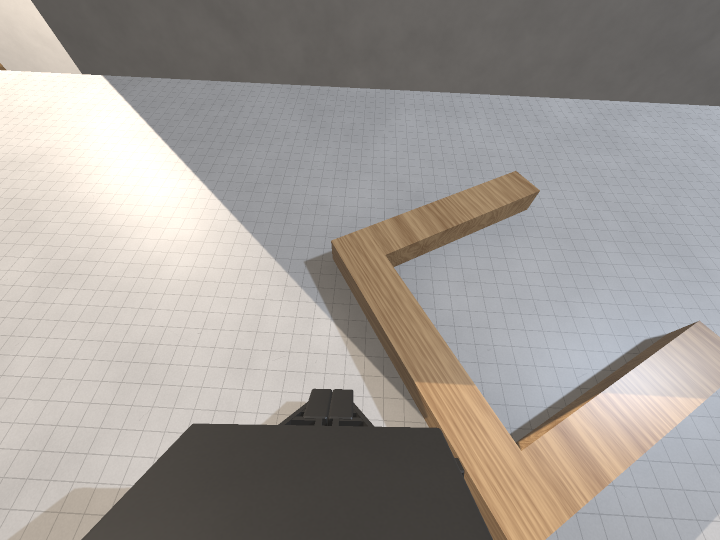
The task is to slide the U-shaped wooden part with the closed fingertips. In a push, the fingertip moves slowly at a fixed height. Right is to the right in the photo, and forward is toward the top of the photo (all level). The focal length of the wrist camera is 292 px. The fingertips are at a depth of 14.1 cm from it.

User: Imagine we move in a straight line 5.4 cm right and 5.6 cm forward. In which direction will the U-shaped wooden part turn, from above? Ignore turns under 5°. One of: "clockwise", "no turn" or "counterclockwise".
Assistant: clockwise

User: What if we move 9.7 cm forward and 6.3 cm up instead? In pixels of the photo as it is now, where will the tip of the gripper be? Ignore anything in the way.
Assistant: [335, 157]
